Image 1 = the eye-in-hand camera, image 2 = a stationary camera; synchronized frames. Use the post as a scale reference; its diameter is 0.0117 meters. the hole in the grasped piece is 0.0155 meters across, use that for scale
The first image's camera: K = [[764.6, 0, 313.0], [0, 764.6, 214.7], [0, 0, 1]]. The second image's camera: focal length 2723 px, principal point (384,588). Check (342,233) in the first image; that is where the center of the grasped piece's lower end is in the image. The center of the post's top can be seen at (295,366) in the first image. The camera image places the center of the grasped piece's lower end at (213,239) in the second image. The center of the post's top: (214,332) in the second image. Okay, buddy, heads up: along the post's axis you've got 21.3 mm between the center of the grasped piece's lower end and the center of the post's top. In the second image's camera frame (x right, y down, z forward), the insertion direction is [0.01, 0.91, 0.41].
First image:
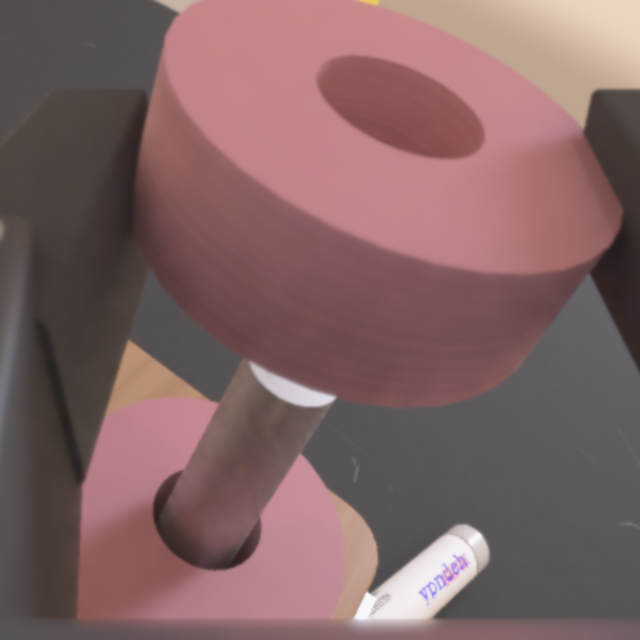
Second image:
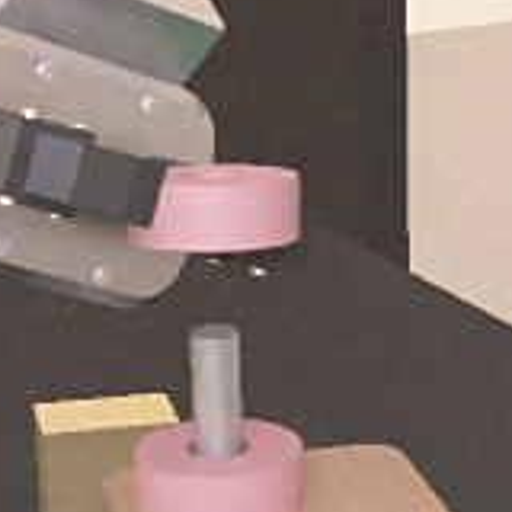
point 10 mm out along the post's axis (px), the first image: (331,304)
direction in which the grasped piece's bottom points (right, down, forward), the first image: [-0.31, 0.75, 0.59]
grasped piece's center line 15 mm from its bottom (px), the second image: (212,175)
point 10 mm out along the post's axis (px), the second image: (212,291)
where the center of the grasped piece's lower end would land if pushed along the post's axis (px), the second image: (217,324)
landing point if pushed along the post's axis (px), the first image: (260,380)

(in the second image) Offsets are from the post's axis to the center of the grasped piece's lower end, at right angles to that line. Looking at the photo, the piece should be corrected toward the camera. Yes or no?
Yes

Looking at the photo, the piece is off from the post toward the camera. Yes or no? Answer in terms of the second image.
No

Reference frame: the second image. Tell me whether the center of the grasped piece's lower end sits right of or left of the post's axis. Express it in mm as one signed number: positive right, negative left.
0.8

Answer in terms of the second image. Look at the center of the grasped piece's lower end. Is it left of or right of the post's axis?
right

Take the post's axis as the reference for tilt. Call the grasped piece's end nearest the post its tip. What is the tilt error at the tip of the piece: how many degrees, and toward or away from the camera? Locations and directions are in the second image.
8° toward the camera

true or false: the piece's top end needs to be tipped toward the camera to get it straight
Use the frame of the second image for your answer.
true

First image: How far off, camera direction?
5.1 mm too close to the camera.
